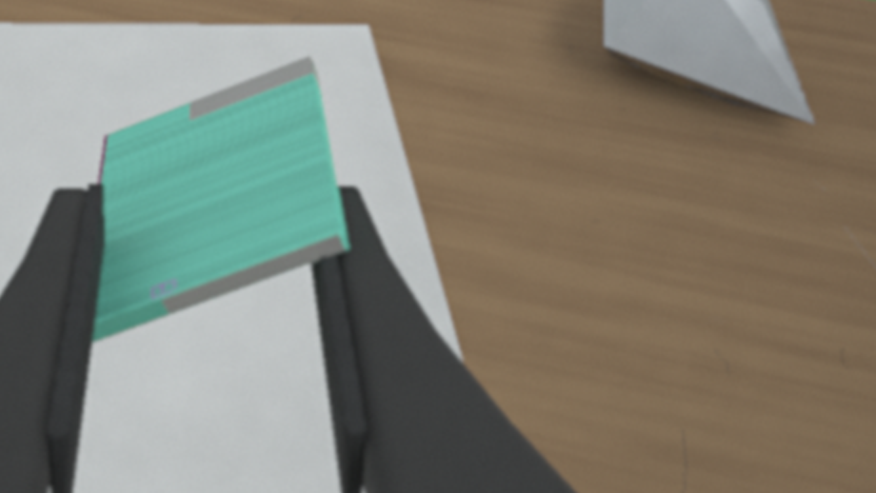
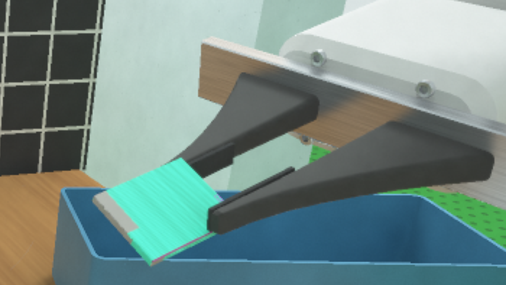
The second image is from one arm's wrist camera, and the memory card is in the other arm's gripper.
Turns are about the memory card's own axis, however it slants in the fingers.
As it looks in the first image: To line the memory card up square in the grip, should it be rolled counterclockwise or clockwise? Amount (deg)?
23° clockwise

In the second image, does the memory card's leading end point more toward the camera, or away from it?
toward
